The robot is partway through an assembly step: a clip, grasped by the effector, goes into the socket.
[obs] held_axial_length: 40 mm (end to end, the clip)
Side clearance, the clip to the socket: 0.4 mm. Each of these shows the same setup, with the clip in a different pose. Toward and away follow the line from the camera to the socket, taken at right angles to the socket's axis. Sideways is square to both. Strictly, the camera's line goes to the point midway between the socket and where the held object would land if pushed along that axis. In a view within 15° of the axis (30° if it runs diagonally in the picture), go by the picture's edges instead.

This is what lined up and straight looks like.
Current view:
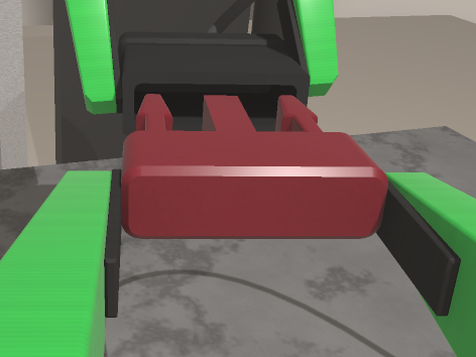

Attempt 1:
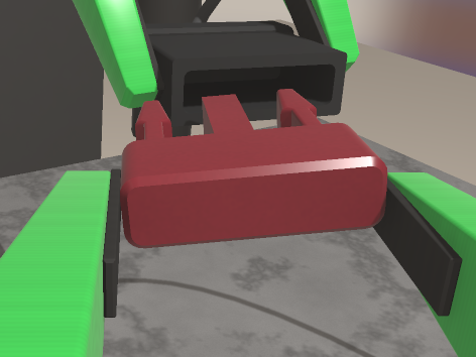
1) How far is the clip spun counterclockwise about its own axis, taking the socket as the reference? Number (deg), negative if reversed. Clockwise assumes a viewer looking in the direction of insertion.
+6

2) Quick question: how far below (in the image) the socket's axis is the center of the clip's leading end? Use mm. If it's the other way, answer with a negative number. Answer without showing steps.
+3

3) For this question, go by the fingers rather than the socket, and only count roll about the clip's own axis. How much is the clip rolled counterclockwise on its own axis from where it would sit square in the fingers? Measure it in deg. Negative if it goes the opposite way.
+6

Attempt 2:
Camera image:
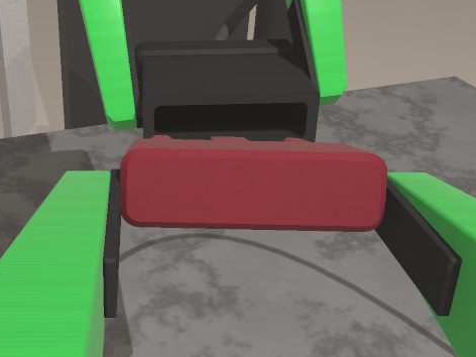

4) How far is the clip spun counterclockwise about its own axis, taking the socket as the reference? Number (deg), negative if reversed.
-2

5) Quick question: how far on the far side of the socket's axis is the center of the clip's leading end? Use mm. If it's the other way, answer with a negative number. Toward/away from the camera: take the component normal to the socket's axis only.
+1

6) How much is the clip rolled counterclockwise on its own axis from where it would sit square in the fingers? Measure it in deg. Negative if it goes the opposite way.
-1

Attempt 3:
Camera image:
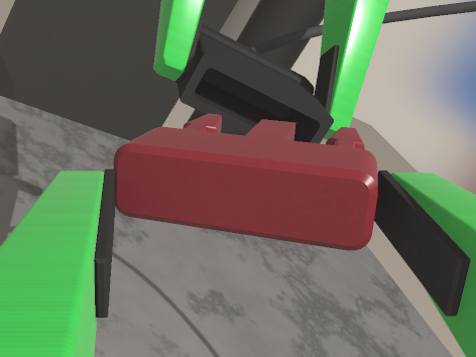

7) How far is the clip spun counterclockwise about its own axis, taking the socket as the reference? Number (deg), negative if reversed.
+26

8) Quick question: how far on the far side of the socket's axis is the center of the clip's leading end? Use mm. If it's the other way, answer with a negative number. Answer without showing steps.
-6

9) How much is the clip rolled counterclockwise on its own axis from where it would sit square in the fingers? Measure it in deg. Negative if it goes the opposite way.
-2

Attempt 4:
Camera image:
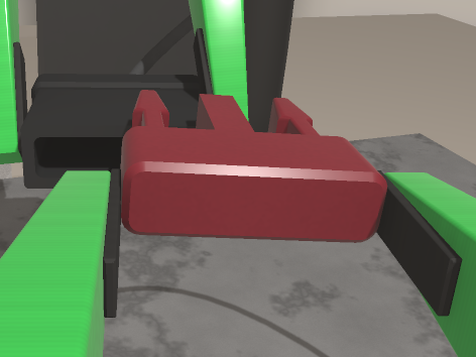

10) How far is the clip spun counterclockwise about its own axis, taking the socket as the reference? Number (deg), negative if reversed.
-3

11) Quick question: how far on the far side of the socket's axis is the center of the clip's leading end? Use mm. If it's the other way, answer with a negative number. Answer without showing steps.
-6

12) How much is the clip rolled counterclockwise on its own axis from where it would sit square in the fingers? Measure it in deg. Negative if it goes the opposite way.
-3

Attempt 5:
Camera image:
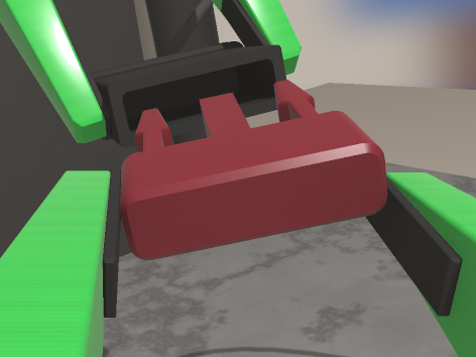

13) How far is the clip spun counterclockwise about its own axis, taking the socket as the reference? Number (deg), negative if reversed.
+1

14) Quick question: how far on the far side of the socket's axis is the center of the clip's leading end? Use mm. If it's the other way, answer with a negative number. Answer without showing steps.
+1

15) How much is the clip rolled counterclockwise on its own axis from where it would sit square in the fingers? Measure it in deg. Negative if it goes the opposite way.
+13

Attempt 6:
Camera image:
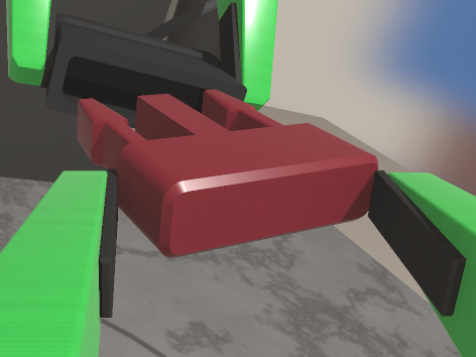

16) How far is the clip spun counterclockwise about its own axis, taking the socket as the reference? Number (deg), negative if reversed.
+13

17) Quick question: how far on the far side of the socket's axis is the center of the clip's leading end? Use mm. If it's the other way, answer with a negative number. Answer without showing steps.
+2

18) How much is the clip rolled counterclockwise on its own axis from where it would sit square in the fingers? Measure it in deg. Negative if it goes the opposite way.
-3

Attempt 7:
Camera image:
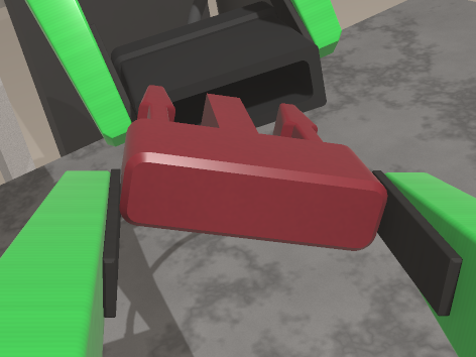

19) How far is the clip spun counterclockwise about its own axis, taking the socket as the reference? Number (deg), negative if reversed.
-24

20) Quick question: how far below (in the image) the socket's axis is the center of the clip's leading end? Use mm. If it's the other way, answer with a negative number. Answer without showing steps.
+1

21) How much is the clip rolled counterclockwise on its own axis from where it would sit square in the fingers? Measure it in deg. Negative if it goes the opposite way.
-7
